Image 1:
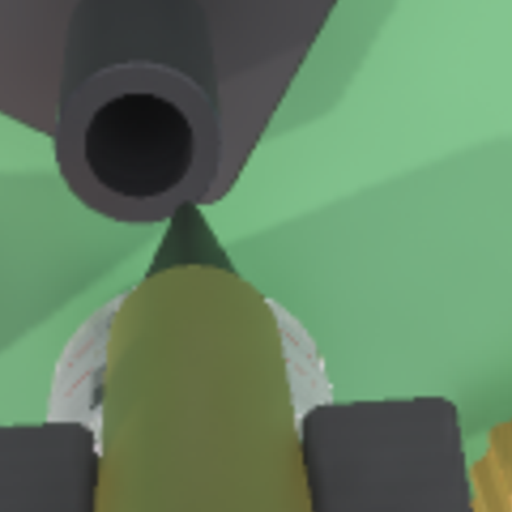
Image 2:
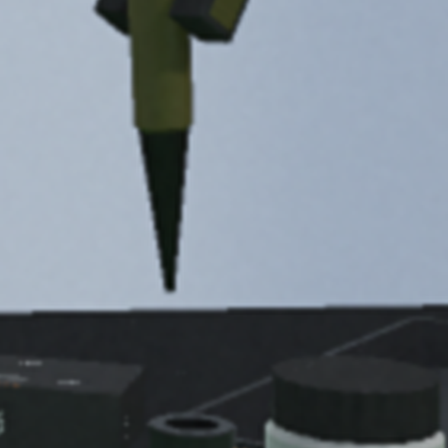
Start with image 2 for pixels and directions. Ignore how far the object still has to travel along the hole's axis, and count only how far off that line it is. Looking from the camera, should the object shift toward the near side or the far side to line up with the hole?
Near side

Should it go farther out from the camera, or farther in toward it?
Farther in toward the camera, 1.2 mm.

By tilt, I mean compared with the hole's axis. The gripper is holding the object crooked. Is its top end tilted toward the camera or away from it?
toward

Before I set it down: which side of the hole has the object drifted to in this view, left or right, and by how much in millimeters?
Left, 5.4 millimeters

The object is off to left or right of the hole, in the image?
Left

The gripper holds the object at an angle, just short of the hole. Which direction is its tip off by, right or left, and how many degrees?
Right, 3 degrees

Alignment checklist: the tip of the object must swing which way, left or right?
left
